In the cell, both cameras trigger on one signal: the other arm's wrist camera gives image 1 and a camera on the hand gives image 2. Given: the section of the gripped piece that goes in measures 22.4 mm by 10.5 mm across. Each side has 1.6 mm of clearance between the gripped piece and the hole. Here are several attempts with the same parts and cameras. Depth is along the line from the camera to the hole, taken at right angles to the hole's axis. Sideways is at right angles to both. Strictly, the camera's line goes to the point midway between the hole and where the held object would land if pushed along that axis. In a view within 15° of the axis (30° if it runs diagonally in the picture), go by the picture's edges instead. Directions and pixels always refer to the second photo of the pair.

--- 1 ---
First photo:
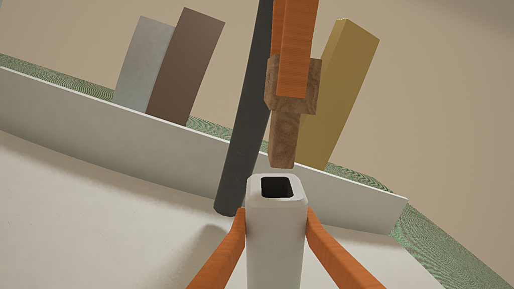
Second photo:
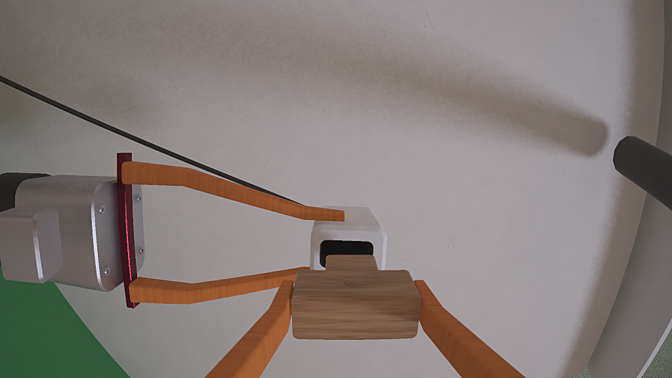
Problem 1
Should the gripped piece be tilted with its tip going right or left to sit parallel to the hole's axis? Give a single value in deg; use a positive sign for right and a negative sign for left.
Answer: -1

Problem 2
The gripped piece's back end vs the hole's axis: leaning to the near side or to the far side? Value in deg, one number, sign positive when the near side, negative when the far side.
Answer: -5

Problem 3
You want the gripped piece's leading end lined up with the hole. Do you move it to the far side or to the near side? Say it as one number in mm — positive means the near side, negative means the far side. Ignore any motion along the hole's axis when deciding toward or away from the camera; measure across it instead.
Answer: 1.6

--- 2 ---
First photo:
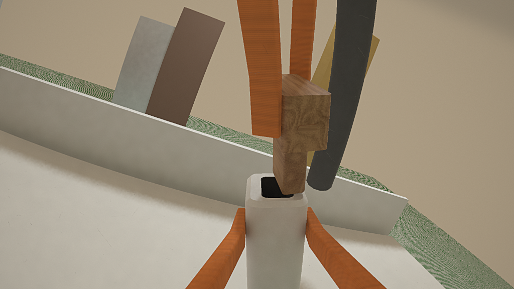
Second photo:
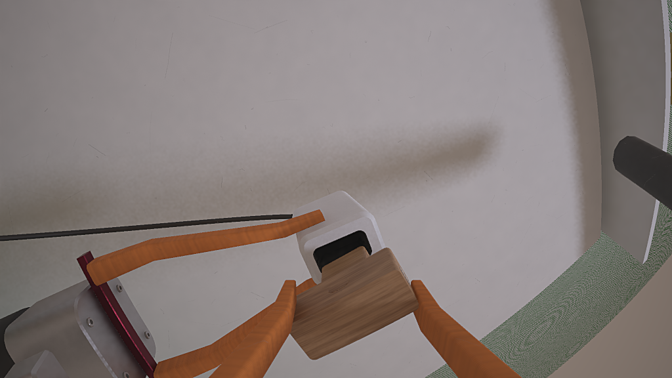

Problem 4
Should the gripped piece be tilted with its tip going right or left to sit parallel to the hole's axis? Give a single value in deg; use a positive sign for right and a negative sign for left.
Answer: -9

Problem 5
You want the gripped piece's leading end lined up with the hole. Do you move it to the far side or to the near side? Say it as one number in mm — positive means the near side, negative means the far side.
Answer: 5.4

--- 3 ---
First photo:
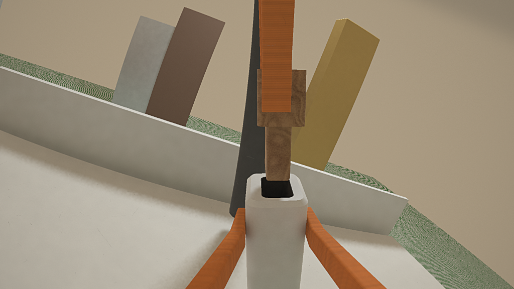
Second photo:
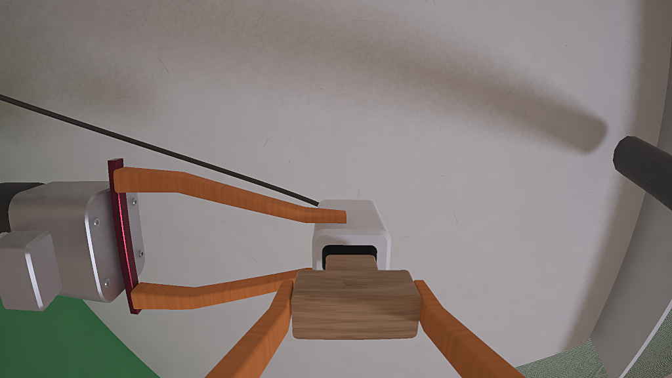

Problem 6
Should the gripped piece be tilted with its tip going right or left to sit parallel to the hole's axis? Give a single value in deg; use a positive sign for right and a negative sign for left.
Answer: 0

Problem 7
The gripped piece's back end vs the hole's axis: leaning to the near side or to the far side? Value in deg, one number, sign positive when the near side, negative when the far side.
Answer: 0

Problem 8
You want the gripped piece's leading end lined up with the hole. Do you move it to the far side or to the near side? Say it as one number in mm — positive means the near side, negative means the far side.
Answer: 0.0

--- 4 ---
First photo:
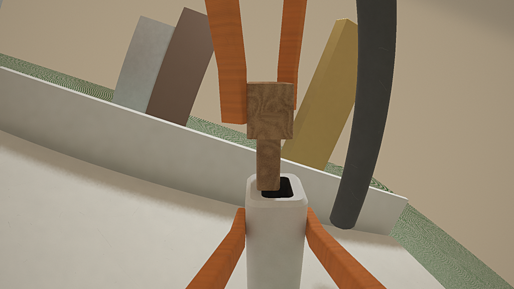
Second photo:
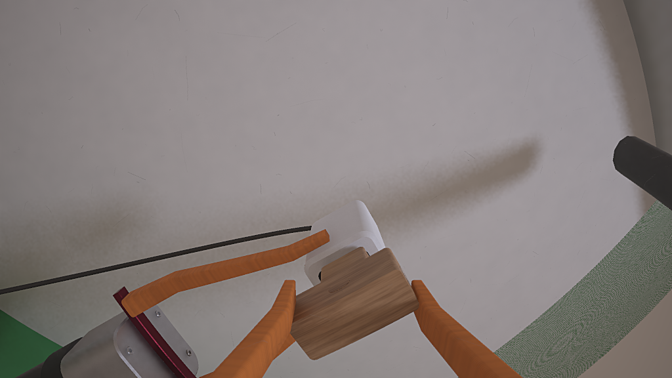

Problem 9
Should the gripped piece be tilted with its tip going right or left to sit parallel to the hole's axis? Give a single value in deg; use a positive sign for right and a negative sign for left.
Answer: 1

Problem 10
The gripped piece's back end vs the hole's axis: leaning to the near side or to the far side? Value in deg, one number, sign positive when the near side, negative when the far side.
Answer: 0

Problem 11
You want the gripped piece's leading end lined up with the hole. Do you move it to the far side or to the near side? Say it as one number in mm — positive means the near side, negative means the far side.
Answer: -4.7

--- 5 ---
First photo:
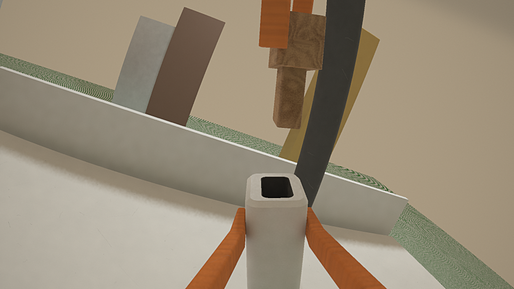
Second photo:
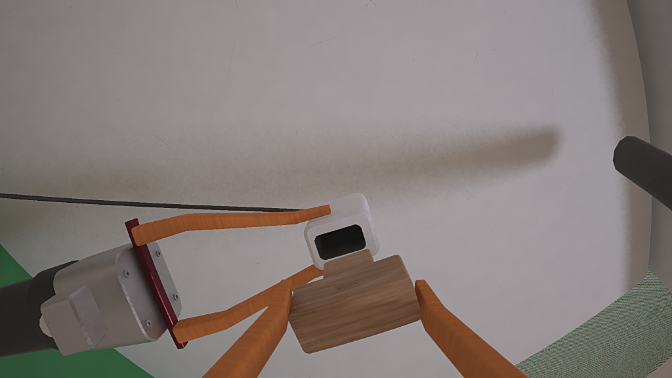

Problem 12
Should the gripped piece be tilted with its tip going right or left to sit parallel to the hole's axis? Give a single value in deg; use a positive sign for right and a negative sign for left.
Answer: 3

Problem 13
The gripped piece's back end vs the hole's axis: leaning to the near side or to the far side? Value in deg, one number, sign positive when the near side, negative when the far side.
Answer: -4

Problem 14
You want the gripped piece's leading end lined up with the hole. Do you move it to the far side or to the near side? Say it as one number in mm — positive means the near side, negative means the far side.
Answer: 2.5
